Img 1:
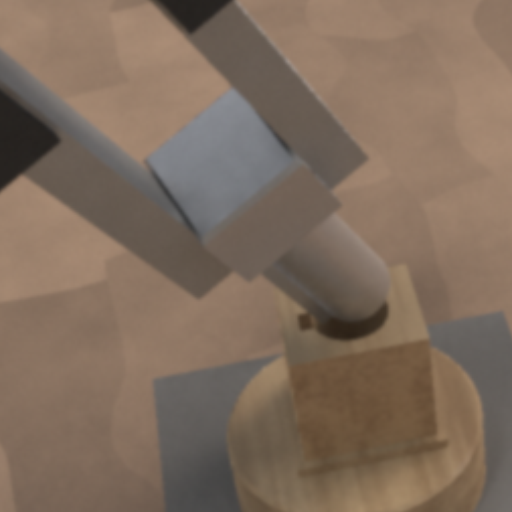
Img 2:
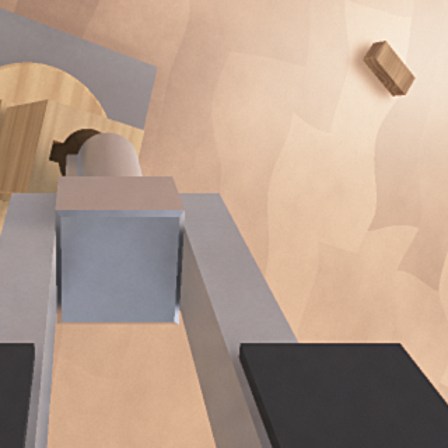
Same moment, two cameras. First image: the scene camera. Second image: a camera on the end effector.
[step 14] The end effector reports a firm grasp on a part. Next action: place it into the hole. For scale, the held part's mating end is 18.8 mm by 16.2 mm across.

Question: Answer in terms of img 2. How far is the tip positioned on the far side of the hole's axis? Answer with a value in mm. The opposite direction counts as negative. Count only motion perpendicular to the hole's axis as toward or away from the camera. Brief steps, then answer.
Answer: Img 2: tip at (107, 162), hole at (87, 160)
Img 1: tip at (355, 286), hole at (349, 313)
Let g be the gap along the axis, d the offset away from img 2's camera, and s the offset downward in img 2
s ≈ 0.5 mm
In img 2 it looks 5.2 mm out along the axis: 0.46 g + 0.89 d = 5.2
In img 1 it looks 5.7 mm out along the axis: 0.74 g + 0.23 d - 0.63 s = 5.7
Solving: g = 7.5 mm, d = 2.0 mm
So: 2.0
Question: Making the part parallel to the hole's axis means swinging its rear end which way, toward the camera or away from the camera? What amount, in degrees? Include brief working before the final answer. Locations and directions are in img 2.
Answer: Tip at (107, 162)
50 mm back along its center line: (115, 232)
If it were straight, that would be at (224, 161)
The difference has a component of 89.8 px toward the camera
At about 4.12 px/mm, that's 89.8 / 4.12 = 21.8 mm
Its rear end leans asin(21.8 / 50) = 26° that way, so its tip points away from the camera
So: 26° away
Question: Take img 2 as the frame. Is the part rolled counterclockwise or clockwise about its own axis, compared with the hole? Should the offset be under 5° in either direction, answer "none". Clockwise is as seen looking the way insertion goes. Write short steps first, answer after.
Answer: Across its tip, its midline runs from (71, 162) to (142, 162)
Matched to the hole, that would run from (73, 151) to (140, 173)
So it's rolled about 18° counterclockwise
So: Counterclockwise
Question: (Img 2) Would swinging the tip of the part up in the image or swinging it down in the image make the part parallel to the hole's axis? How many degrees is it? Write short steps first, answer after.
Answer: Tip at (107, 162)
50 mm back along its center line: (115, 232)
If it were straight, that would be at (224, 161)
The difference has a component of 69.4 px down in the image
At about 4.9 px/mm, that's 69.4 / 4.9 = 14.2 mm
Its rear end leans asin(14.2 / 50) = 16° that way, so its tip points up in the image
So: 16° down
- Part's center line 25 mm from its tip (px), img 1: (311, 245)
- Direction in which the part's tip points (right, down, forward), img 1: [0.29, 0.37, 0.88]
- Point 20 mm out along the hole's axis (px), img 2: (124, 160)
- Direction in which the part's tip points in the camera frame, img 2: [0.00, -0.36, 0.93]
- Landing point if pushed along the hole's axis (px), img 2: (94, 162)
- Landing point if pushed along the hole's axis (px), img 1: (358, 311)
